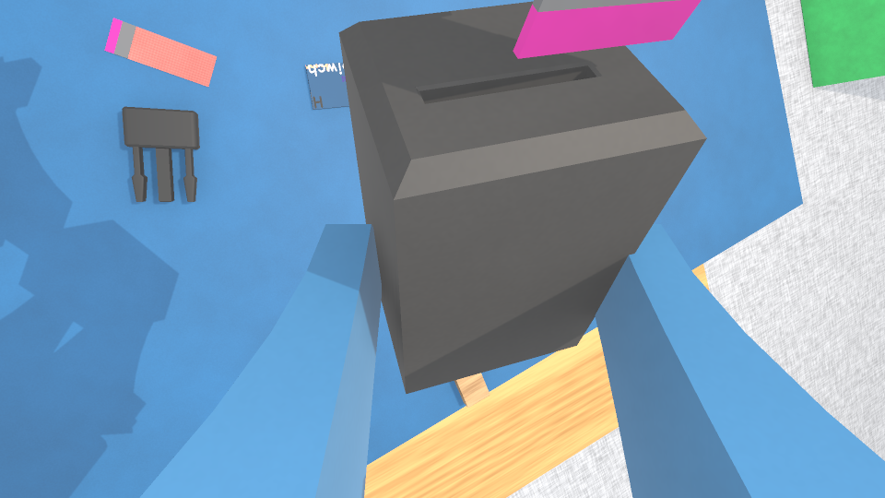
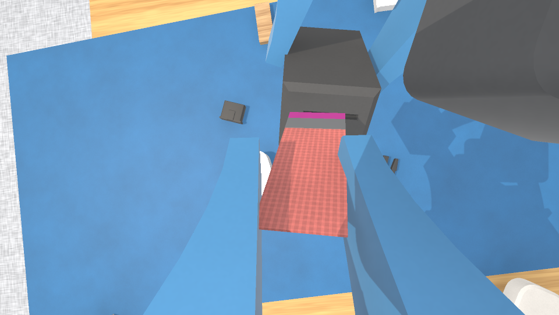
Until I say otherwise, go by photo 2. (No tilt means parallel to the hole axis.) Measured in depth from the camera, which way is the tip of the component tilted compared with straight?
Away from the camera
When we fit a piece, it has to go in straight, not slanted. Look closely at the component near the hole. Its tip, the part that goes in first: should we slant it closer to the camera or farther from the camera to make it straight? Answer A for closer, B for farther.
A
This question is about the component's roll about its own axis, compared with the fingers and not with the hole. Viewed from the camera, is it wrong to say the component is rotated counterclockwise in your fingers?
No
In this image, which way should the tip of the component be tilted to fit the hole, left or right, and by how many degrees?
Left, 5.2 degrees
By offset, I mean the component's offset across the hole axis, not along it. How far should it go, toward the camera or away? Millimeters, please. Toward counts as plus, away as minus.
-5.4 mm
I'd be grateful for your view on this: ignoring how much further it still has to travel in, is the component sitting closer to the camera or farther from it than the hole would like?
closer
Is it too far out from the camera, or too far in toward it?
Too far in toward the camera, 5.4 mm.
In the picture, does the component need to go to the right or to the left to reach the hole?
It needs to go to the right.
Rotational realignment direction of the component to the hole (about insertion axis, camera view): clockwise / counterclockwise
clockwise
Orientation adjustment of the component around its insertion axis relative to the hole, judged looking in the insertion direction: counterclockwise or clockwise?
clockwise
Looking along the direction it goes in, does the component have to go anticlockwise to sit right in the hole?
No
